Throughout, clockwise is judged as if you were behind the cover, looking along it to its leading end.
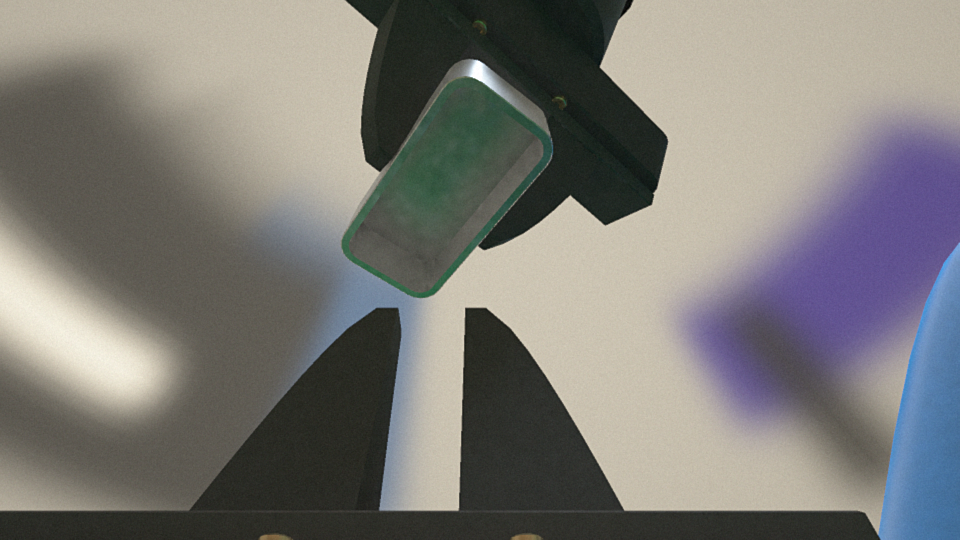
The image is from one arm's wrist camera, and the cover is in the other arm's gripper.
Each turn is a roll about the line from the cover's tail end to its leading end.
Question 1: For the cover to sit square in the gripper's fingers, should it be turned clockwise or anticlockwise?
anticlockwise
